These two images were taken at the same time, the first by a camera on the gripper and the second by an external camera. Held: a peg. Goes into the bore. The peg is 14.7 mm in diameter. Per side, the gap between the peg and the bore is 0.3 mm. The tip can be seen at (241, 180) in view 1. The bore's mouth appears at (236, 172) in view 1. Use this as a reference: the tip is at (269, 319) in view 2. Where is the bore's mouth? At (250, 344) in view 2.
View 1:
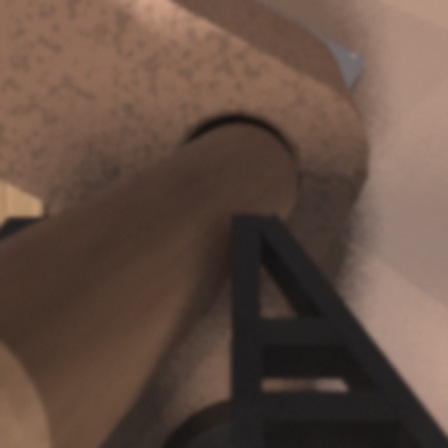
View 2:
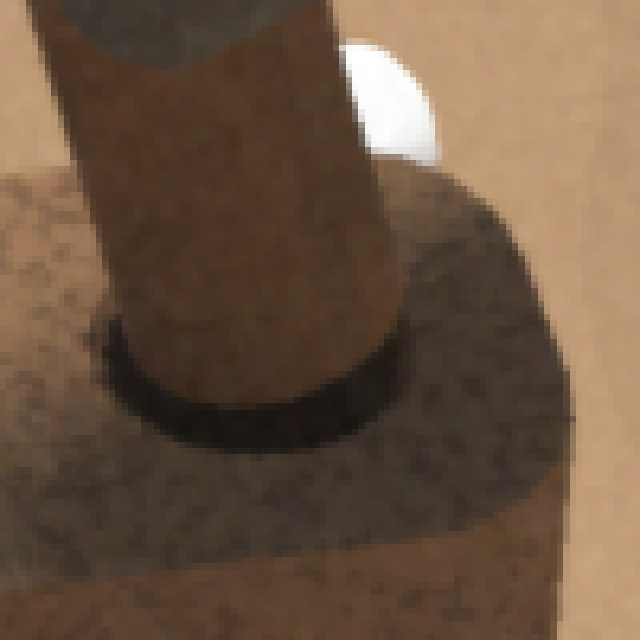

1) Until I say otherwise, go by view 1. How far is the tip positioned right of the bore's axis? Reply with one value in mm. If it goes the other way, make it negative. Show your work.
Tip at (241, 180), bore at (236, 172)
Gap along the axis ≈ 1.7 mm
Pushed straight in, it lands at (241, 176)
Its miss has a component of 5.6 px right
Scale that way ≈ 7.73 px/mm
Offset = 5.6 / 7.73 = 0.7 mm
Final answer: 0.7
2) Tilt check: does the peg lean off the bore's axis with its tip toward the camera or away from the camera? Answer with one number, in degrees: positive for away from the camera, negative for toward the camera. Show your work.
Tip at (241, 180)
50 mm back along its center line: (119, 279)
If it were straight, that would be at (239, 368)
The difference has a component of 78.3 px toward the camera
At about 11.25 px/mm, that's 78.3 / 11.25 = 7.0 mm
Its rear end leans asin(7.0 / 50) = 8° that way, so its tip points away from the camera
Final answer: 8
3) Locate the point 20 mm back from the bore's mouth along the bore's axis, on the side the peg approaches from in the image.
(234, 226)
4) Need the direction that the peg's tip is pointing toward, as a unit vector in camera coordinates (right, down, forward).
[0.20, -0.04, 0.98]
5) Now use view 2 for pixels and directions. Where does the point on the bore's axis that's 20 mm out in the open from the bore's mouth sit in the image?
(264, 44)
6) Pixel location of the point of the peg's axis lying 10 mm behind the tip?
(228, 177)
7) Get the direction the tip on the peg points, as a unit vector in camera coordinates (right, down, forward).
[0.24, 0.79, 0.56]
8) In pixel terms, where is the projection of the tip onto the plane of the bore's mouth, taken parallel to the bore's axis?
(267, 344)
